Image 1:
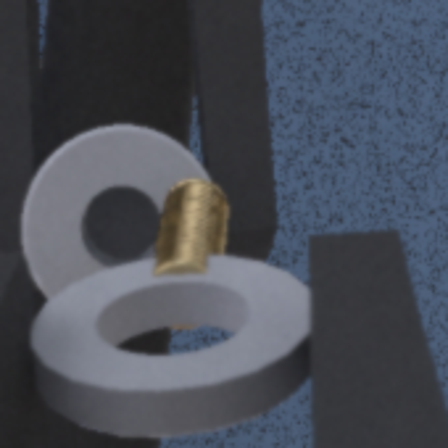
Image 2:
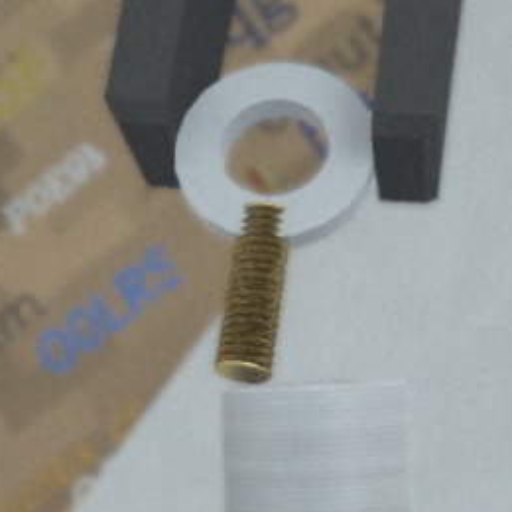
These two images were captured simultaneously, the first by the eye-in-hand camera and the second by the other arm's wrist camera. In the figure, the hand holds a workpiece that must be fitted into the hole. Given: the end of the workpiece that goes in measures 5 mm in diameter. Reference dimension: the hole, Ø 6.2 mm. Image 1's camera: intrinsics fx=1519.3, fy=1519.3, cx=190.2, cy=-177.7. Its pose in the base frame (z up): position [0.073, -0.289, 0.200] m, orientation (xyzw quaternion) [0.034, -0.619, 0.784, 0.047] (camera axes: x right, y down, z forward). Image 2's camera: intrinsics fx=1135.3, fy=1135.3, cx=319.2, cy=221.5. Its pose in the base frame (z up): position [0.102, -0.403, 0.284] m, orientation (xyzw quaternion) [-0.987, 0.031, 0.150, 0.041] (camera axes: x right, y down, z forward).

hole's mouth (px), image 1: (121, 227)
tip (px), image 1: (195, 207)
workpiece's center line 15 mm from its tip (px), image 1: (181, 299)
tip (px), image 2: (242, 374)
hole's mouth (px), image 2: (314, 382)
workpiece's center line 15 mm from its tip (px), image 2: (268, 208)
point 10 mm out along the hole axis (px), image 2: (309, 259)
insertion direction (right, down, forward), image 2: [0.04, 0.99, -0.12]
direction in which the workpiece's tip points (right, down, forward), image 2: [-0.12, 0.89, -0.43]
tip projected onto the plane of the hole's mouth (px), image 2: (242, 386)
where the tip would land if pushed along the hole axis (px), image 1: (195, 207)

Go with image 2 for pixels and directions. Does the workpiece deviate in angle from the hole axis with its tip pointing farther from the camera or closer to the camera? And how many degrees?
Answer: 19° closer

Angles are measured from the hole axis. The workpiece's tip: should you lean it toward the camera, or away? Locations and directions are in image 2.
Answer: away
